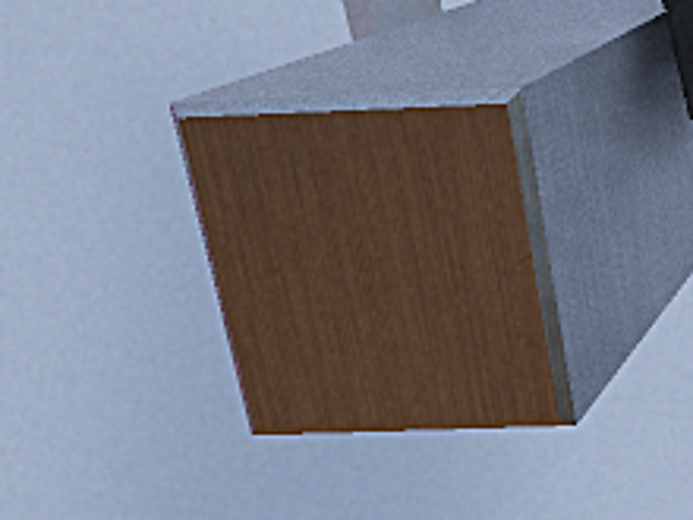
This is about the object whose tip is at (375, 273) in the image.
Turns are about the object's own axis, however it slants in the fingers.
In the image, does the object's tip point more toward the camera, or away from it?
Toward

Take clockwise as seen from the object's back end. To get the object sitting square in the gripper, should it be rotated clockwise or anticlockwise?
Clockwise

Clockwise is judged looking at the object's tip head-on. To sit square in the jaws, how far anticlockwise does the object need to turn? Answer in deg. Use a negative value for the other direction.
+15

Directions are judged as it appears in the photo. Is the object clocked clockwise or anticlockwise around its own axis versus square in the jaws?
Clockwise

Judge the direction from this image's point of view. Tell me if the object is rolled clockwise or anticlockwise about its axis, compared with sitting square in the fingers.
Clockwise
